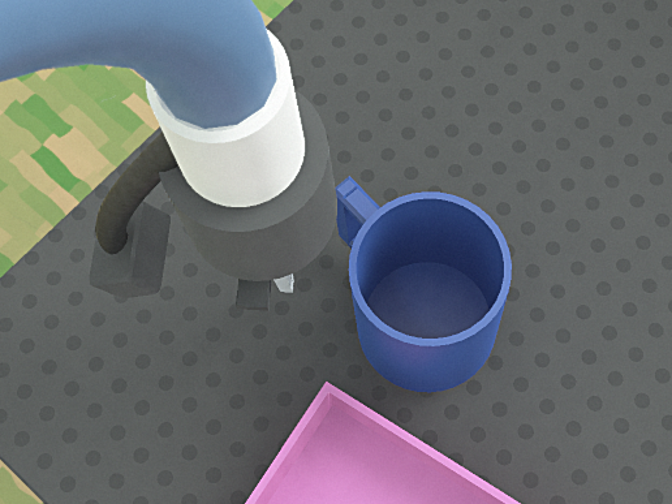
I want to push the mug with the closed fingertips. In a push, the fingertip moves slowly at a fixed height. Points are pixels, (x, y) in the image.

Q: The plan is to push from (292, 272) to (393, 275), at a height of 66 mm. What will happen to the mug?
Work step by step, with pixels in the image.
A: In the image, it goes mostly right.
The center of mass is at (420, 293). Projected to the push's height, it's at (420, 279).
The push's line passes through the center of mass.
Pushing right, through the center of mass, slides it with almost no turn.
Answer: It slides along with almost no turn.
